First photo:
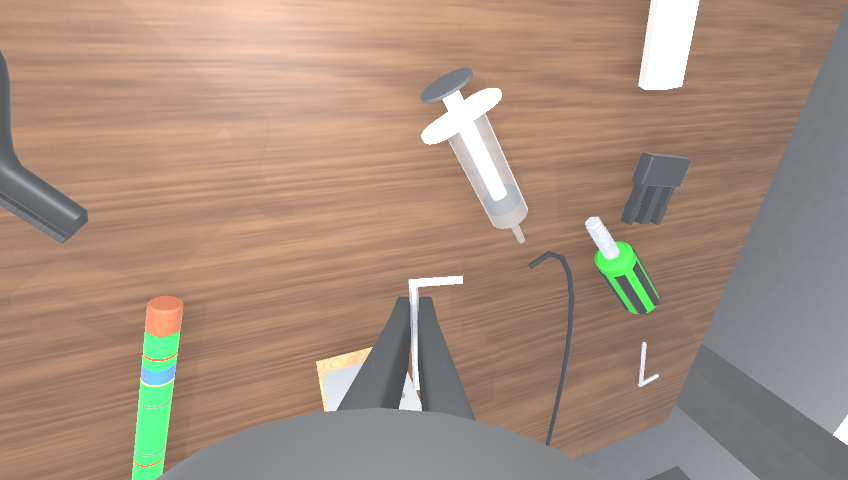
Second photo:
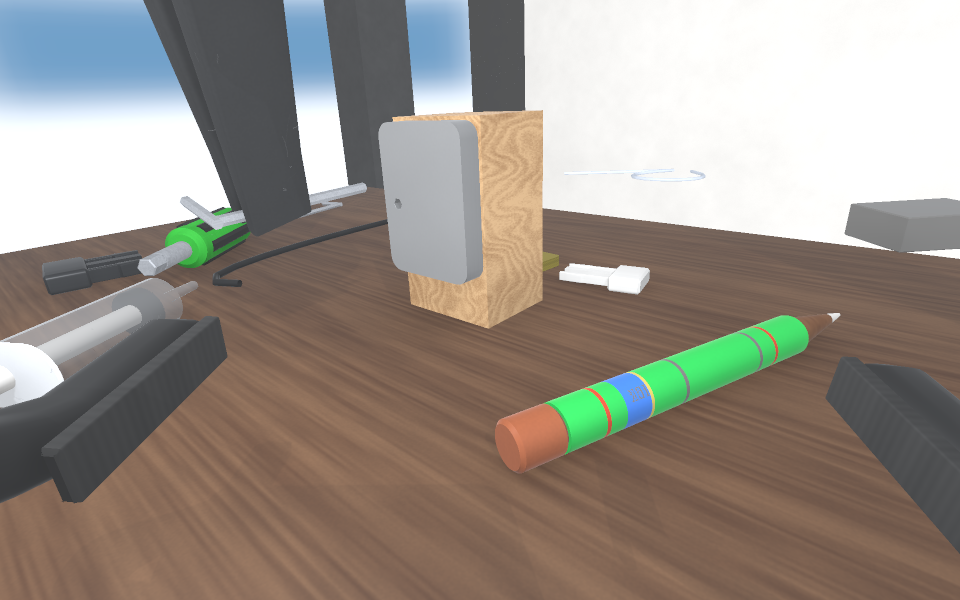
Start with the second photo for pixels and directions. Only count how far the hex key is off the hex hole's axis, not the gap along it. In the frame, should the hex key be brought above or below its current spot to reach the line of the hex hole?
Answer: Below
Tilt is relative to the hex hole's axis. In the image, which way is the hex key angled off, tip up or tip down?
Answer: Tip up
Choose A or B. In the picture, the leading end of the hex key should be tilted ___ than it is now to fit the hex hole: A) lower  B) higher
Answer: A
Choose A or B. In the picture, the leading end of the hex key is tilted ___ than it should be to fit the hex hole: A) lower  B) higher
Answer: B
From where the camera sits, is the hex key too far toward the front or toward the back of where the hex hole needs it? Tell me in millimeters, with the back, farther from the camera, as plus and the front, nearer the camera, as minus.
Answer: +4 mm
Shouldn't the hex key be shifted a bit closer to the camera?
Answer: Yes
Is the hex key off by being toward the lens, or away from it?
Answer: Away from the lens, 4 mm.
